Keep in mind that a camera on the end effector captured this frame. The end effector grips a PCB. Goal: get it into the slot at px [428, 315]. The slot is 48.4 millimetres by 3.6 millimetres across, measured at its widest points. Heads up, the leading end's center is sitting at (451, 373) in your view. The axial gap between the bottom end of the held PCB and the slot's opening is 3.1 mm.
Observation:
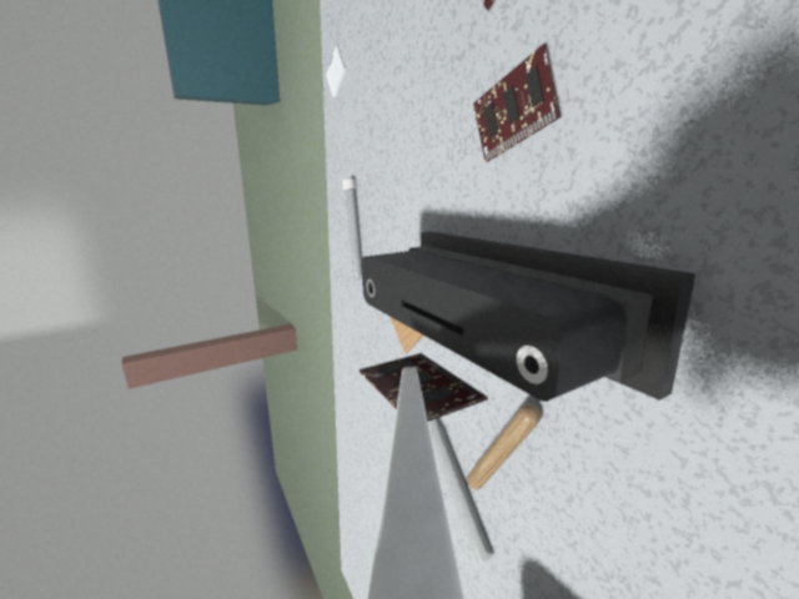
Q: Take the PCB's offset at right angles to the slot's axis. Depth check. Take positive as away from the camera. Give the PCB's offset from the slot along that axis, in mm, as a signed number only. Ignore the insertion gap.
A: -9.3
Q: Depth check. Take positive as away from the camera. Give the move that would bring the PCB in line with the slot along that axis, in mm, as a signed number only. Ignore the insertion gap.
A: +9.3
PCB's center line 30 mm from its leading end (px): (386, 393)
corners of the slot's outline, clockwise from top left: (401, 299), (463, 328), (463, 336), (401, 306)
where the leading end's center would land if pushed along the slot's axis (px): (456, 371)
